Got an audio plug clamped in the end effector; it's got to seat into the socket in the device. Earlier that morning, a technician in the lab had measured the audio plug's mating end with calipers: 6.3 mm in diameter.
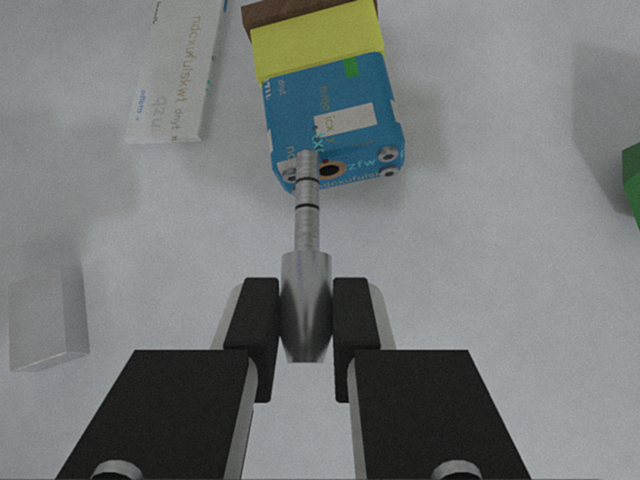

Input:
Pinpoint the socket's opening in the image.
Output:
[328, 170]
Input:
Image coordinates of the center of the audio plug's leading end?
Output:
[307, 153]
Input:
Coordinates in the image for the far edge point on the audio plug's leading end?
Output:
[308, 157]
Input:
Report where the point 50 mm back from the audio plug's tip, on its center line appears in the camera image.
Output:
[305, 340]
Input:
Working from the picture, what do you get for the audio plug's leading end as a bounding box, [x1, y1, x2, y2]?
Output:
[299, 148, 315, 157]
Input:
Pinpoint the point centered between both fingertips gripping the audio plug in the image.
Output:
[306, 303]
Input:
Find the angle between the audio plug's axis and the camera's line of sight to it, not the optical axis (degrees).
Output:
58 degrees
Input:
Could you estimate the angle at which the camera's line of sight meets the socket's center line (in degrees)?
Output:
61 degrees
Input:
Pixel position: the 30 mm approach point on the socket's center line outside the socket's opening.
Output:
[345, 264]
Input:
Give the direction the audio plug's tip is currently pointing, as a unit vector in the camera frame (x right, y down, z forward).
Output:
[0.00, -0.94, 0.34]
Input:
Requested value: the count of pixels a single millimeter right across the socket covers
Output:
3.3
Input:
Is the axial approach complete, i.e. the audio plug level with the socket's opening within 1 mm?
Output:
yes
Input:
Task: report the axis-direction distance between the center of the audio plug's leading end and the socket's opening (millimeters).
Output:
0.5 mm
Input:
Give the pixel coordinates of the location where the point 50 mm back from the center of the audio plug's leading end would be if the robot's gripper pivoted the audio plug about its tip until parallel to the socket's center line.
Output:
[337, 337]
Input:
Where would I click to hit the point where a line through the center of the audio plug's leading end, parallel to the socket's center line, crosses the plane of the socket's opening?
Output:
[307, 151]
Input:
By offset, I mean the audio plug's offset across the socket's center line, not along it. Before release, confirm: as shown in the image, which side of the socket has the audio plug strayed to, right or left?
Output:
Left
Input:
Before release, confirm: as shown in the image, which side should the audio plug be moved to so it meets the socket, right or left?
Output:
Right
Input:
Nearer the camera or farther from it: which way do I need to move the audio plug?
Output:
Farther from it.
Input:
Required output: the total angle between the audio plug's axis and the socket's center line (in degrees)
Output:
9 degrees
